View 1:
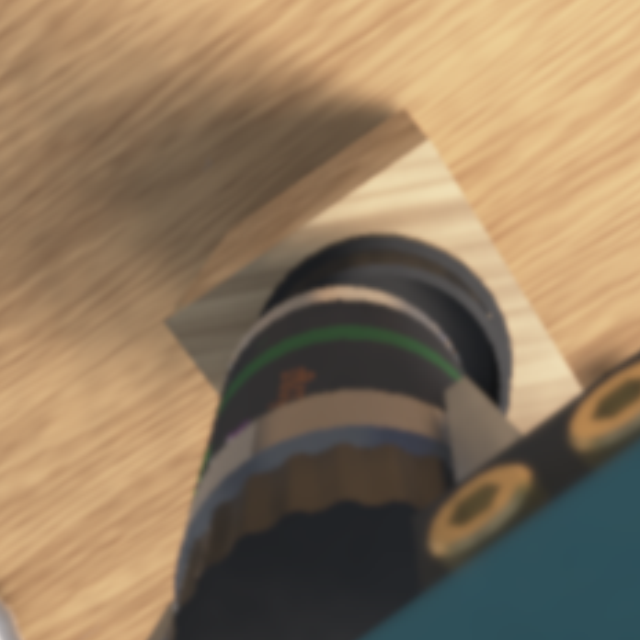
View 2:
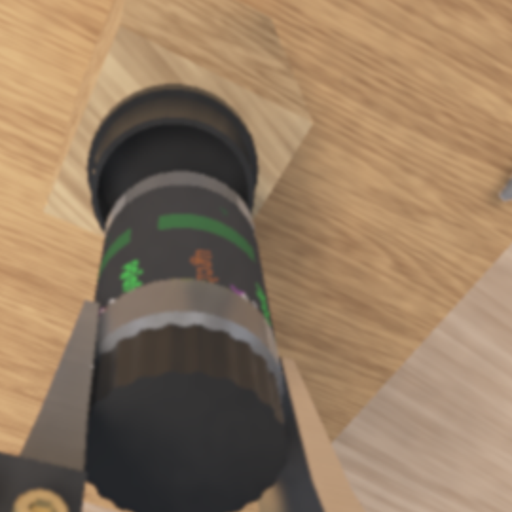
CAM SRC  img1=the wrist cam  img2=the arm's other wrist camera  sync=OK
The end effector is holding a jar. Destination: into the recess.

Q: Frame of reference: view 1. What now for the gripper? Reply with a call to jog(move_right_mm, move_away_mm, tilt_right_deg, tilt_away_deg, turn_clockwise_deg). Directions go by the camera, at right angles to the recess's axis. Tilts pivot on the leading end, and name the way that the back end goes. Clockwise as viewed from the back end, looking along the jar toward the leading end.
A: jog(5.7, 1.5, -2, -1, 0)

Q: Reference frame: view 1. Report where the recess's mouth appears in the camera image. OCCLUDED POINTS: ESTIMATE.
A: (382, 393)

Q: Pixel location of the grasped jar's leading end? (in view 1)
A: (344, 403)

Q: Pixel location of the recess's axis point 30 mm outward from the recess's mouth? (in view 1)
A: (387, 464)

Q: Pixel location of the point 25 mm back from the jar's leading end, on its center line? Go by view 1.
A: (349, 469)

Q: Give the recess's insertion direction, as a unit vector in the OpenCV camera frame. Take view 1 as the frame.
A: [0.00, -0.39, 0.92]

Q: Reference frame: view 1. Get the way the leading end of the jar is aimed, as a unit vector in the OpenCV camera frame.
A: [-0.04, -0.40, 0.92]

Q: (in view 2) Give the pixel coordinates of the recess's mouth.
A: (172, 197)

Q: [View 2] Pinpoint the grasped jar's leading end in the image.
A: (180, 239)

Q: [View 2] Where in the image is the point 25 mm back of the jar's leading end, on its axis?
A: (180, 296)

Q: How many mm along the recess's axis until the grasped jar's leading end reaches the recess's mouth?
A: 9.7 mm

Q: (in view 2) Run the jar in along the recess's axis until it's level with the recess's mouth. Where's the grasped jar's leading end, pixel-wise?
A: (179, 219)

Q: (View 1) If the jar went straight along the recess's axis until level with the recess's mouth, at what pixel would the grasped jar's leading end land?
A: (345, 384)

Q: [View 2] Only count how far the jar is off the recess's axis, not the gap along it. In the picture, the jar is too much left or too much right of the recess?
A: Too much right
